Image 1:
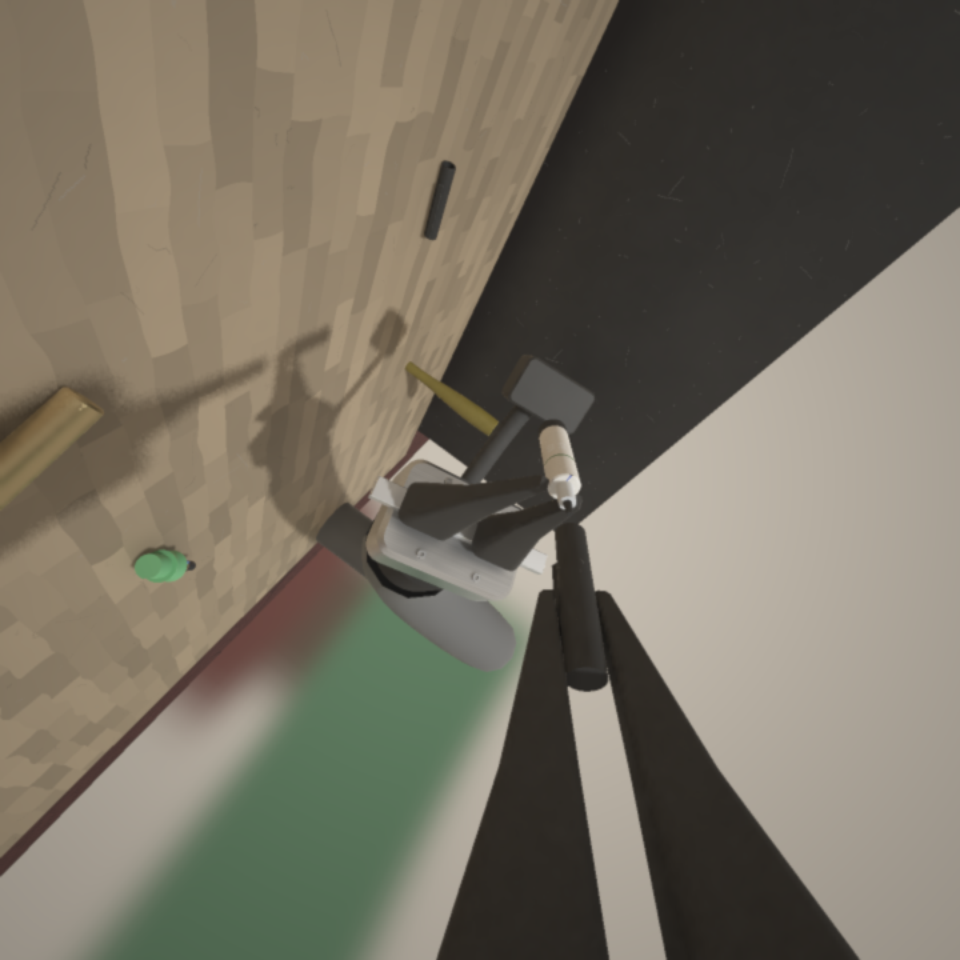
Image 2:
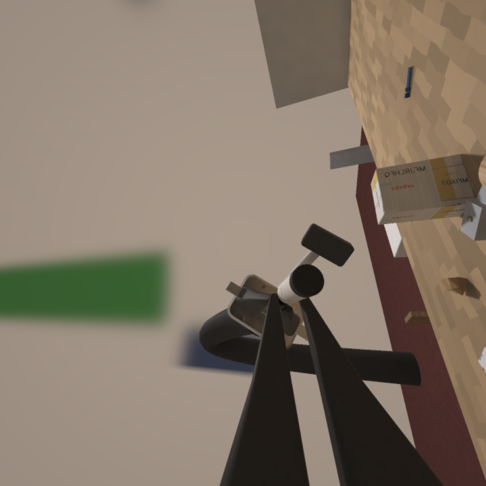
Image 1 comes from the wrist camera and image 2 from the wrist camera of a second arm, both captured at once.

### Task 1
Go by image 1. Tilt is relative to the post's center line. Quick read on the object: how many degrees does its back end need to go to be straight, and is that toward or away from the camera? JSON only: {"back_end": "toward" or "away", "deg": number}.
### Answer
{"back_end": "away", "deg": 3}

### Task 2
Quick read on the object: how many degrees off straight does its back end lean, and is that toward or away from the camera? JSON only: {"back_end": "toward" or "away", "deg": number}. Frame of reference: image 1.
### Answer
{"back_end": "toward", "deg": 3}

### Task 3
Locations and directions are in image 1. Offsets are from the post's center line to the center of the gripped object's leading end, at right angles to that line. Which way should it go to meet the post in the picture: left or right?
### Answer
Right

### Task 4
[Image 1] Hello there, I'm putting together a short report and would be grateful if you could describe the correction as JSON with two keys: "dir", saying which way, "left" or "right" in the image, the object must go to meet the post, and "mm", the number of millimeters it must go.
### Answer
{"dir": "right", "mm": 1.3}

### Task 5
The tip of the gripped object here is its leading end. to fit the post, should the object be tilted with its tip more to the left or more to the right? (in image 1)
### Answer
left
